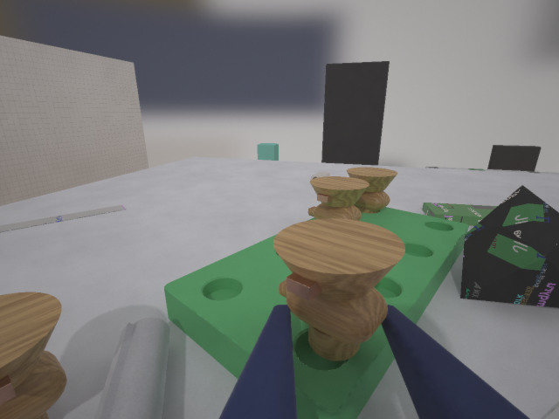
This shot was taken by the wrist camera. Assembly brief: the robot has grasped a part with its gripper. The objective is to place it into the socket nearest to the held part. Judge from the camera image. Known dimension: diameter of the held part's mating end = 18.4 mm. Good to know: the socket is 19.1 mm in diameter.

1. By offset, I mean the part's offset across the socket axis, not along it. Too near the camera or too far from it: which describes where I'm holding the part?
Too far from it.
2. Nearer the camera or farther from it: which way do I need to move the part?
Nearer the camera.
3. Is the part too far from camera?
Yes
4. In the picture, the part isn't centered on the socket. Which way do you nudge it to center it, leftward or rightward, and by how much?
Leftward, 4.4 mm
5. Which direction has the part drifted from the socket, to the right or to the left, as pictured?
It has drifted to the right.
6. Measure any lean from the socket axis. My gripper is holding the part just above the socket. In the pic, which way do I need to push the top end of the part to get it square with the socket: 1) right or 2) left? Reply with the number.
1
